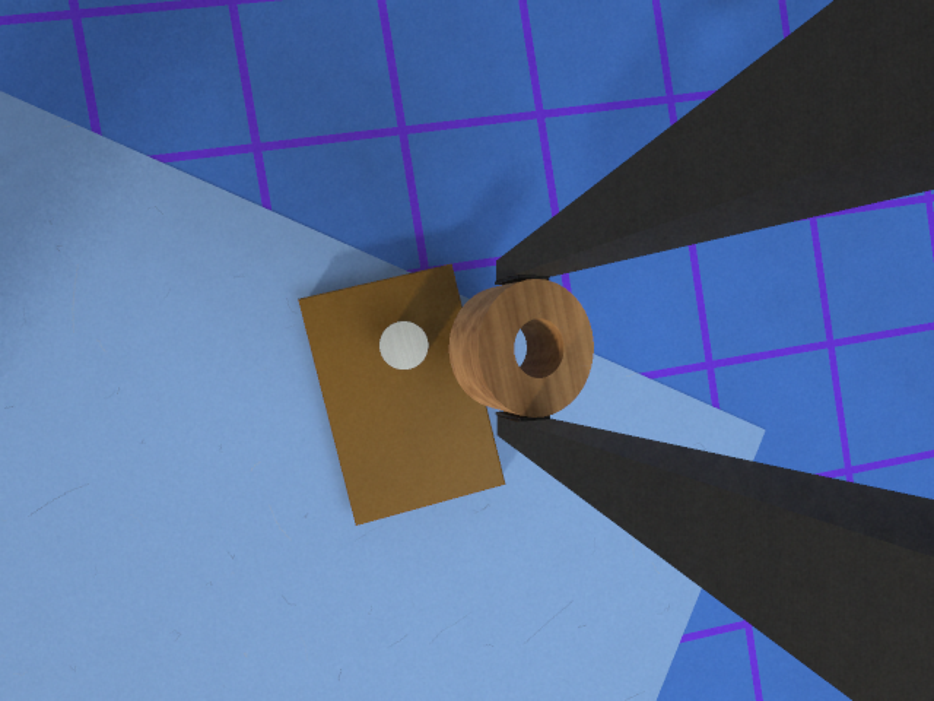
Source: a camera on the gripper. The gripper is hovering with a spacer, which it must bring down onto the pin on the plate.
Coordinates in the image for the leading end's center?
(504, 347)
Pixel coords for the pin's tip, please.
(403, 345)
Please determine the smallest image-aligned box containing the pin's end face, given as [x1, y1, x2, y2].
[379, 321, 427, 369]
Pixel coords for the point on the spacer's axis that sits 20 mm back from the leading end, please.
(539, 348)
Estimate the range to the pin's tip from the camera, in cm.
15.9 cm
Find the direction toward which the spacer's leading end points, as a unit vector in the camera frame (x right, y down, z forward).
[-0.44, -0.02, 0.90]
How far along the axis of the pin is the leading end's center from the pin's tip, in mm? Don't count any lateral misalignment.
Hard to tell from nearly end-on: roughly 6 to 23 mm. A look from the side would help.
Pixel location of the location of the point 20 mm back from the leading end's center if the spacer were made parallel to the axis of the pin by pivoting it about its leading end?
(516, 347)
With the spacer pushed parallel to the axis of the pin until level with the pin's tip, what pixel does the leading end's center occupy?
(500, 347)
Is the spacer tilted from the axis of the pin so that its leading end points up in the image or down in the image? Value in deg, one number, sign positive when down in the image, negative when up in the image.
-0.4
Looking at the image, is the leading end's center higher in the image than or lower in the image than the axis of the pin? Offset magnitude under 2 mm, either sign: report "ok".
ok
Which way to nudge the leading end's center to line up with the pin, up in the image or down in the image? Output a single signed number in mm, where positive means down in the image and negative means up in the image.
-1
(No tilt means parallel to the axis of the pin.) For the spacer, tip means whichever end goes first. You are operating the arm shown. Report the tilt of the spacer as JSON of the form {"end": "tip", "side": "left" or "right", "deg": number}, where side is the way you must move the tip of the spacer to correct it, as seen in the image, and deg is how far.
{"end": "tip", "side": "right", "deg": 20.3}
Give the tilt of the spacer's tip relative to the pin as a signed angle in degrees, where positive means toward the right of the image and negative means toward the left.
-20.3°
